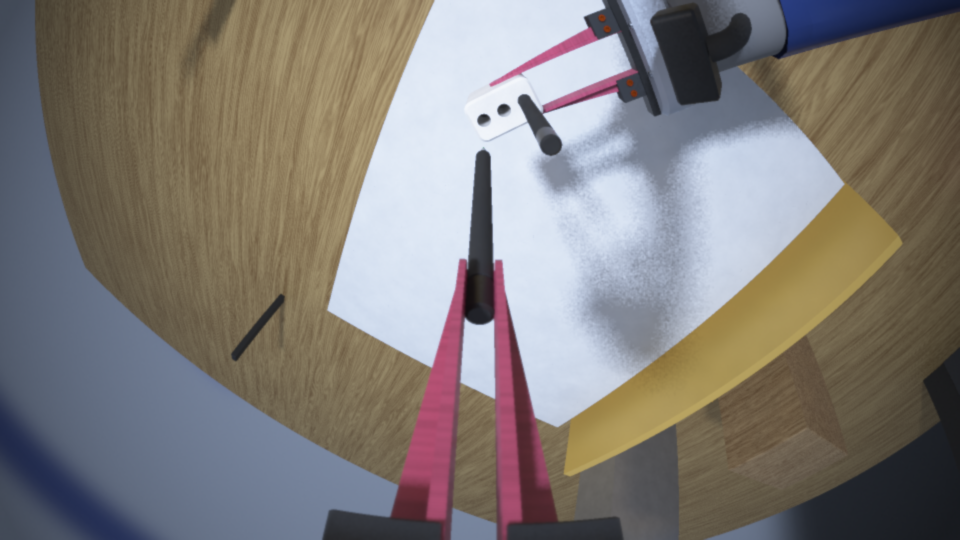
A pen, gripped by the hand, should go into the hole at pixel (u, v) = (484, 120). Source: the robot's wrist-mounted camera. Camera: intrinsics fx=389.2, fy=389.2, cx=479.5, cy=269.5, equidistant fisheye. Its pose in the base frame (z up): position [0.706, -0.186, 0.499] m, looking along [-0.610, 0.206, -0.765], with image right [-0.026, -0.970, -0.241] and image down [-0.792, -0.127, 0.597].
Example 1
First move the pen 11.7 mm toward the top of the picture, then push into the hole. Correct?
No. Tilt the pen's back end 3° toward the top of the picture, pivoting on its leading end. Then make that move, and guide it straight in.
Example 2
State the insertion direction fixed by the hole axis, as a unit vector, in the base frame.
[-0.07, 0.23, -0.97]
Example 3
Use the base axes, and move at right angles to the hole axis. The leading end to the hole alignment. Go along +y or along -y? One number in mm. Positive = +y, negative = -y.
-0.3
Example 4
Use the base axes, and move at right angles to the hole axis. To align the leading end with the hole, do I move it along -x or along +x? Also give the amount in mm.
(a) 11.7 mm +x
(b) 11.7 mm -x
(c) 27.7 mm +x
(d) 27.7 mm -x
a
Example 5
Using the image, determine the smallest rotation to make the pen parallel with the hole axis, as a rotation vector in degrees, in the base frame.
[0, 2, 1]
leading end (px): (483, 147)
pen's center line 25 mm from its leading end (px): (483, 162)
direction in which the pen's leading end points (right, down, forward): [0.01, -0.59, 0.81]
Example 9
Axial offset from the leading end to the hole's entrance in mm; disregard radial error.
Unclear from nearly end-on: probably 19 to 45 mm. A side view would settle it.
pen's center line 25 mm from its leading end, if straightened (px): (483, 160)
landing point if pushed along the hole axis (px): (483, 138)
